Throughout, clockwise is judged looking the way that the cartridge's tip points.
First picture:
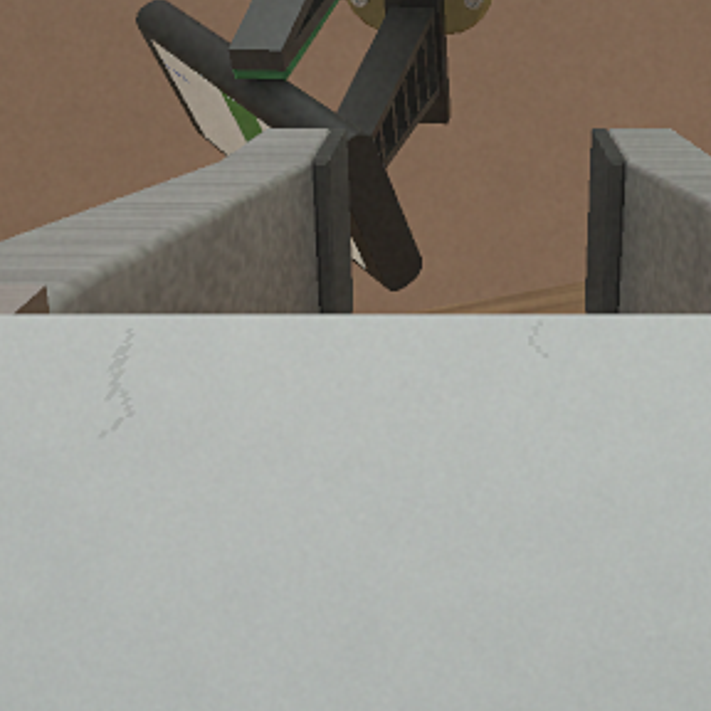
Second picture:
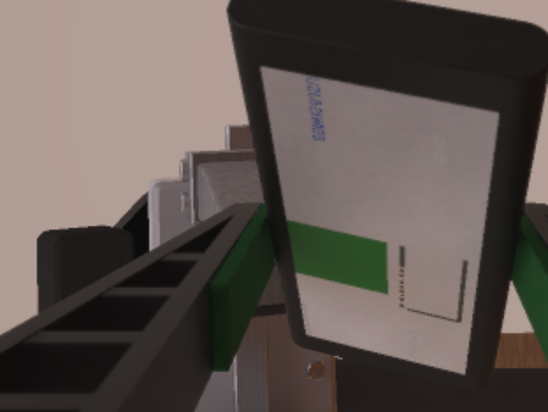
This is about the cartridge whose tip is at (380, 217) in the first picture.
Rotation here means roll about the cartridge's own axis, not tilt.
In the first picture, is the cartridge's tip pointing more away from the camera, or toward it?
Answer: toward

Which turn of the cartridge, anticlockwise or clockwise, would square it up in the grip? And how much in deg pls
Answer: anticlockwise, 15°

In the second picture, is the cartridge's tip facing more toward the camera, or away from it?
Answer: away

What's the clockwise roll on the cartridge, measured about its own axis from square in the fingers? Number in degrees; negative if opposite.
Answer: 15
